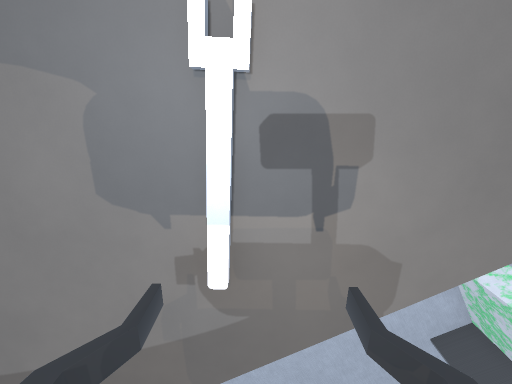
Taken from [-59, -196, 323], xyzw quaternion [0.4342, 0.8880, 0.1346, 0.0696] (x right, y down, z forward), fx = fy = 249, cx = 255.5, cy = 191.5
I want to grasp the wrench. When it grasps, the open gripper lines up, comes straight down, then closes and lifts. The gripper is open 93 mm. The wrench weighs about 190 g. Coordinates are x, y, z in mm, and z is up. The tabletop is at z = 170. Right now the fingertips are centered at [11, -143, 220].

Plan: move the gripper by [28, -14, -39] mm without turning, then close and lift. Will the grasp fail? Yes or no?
Yes
